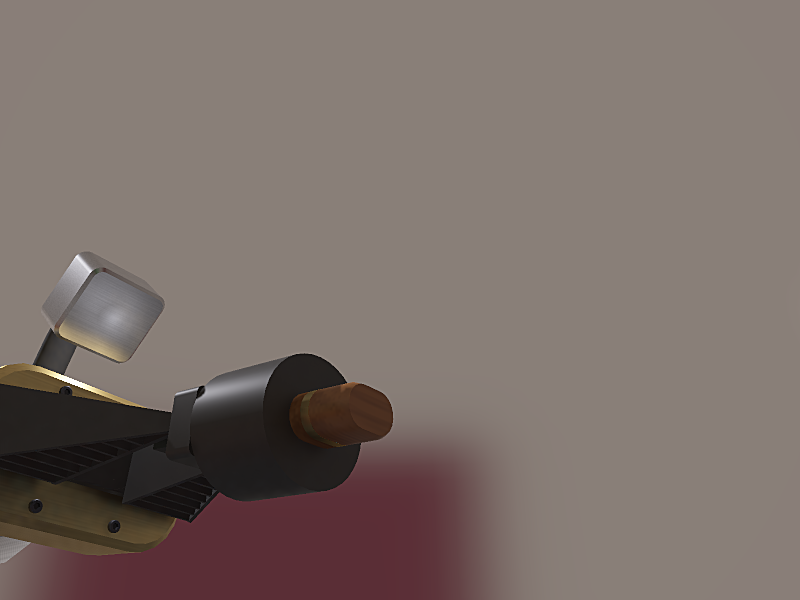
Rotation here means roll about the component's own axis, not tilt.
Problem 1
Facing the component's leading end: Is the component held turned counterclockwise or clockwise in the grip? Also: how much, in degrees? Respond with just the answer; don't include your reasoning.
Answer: 2.0 degrees counterclockwise
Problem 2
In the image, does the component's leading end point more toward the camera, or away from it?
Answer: toward
